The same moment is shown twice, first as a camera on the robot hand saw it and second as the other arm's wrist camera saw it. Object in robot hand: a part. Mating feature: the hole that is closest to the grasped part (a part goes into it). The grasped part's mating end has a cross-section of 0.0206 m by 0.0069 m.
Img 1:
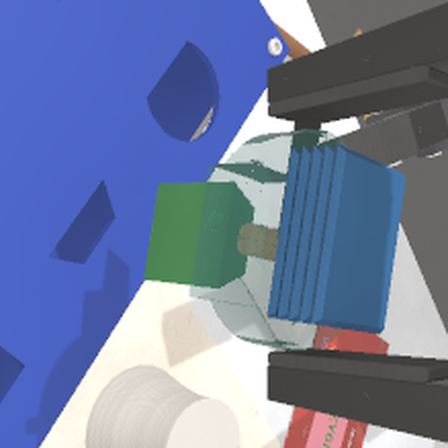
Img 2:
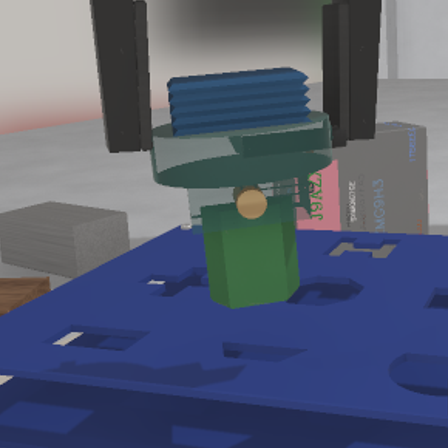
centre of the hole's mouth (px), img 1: (88, 228)
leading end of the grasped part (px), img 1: (162, 234)
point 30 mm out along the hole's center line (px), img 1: (177, 226)
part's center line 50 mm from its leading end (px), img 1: (362, 244)
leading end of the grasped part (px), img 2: (257, 299)
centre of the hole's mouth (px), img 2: (257, 352)
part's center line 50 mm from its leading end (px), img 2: (234, 78)
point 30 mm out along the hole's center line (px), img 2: (250, 231)
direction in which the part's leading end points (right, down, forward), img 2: [0.07, 0.98, 0.20]
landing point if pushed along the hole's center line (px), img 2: (262, 366)
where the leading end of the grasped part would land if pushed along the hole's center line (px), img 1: (117, 234)
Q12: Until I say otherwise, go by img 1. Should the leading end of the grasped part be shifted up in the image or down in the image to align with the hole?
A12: up
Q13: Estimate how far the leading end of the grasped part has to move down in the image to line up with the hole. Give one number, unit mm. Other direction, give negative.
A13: -1
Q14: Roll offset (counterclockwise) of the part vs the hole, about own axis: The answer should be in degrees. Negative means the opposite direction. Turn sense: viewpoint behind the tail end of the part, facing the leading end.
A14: 30
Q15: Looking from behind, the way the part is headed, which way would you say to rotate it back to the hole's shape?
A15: Clockwise.
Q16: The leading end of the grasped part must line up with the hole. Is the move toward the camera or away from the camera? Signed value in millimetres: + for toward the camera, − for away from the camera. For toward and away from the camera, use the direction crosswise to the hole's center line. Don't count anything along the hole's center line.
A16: 8
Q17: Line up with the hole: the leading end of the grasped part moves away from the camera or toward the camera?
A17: toward
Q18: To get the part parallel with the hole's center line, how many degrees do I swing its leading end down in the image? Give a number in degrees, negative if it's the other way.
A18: 2
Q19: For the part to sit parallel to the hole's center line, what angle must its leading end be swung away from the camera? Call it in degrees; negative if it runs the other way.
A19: 1
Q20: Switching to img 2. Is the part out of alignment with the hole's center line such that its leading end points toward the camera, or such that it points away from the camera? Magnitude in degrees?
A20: away, 1 degree
